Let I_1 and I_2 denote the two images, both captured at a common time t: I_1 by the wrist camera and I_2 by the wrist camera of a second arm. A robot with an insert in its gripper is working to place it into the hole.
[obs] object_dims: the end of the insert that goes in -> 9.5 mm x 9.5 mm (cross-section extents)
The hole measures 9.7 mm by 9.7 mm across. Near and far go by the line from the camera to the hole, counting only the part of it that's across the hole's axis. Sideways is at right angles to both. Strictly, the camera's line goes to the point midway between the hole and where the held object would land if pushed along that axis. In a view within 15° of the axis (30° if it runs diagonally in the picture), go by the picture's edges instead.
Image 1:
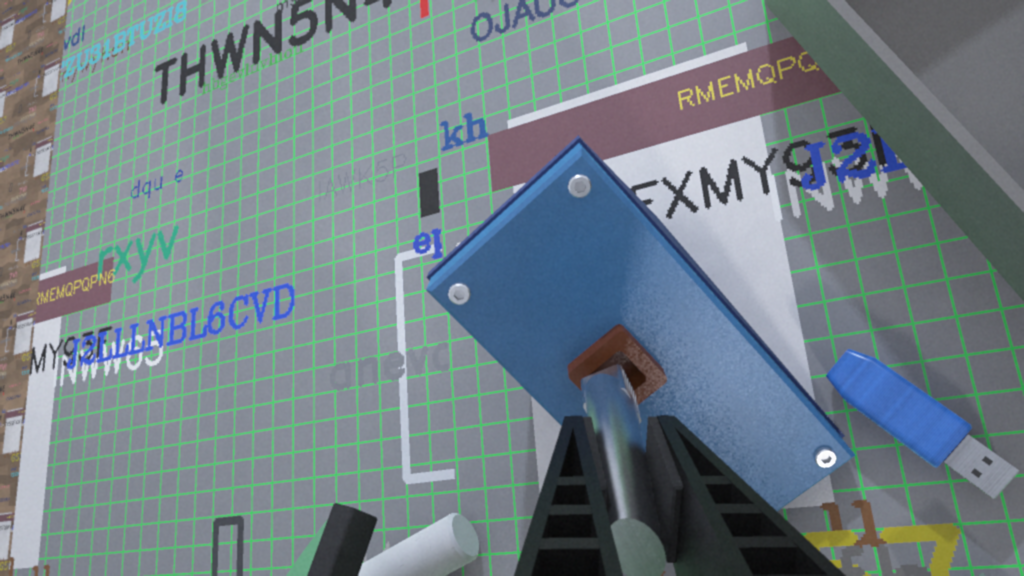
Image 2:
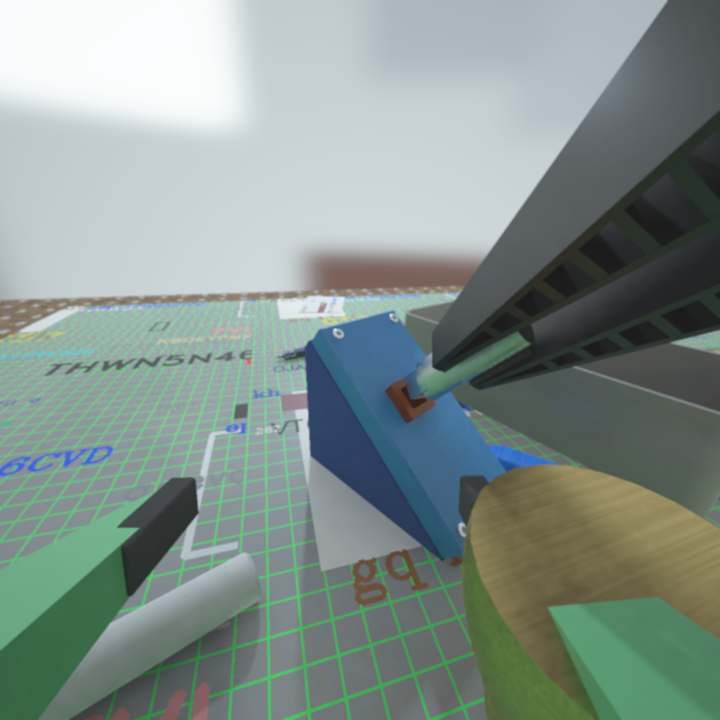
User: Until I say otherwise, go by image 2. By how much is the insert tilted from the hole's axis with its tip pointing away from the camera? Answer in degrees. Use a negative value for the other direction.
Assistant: 4
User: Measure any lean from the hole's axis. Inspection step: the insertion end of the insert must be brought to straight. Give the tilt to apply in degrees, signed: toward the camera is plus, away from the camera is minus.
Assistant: 4°
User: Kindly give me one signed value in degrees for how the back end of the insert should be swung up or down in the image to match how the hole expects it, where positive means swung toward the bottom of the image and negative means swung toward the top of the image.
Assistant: -4°
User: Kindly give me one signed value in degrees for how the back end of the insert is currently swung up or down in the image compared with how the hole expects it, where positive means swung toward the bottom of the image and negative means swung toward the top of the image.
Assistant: +4°
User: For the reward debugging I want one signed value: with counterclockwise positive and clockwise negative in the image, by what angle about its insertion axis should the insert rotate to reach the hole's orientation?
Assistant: 17°
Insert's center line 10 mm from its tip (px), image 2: (431, 377)
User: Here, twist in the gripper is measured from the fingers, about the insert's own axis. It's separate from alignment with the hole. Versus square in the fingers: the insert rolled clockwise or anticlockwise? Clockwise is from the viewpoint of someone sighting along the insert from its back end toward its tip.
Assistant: Anticlockwise
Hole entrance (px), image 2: (414, 394)
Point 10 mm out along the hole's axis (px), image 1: (622, 397)
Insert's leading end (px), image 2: (416, 387)
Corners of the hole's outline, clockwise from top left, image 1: (586, 376), (620, 349), (648, 379), (615, 405)
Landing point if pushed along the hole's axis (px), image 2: (408, 392)
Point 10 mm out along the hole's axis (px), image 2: (429, 383)
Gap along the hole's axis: 5.1 mm
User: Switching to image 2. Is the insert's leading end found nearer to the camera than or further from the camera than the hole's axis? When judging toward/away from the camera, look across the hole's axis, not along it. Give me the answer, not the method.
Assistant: Nearer
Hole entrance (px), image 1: (617, 377)
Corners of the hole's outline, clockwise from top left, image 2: (399, 388), (414, 381), (427, 400), (413, 409)
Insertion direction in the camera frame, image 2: [-0.48, 0.51, 0.72]
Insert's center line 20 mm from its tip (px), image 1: (617, 441)
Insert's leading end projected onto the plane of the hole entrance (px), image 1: (605, 378)
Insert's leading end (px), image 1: (607, 387)
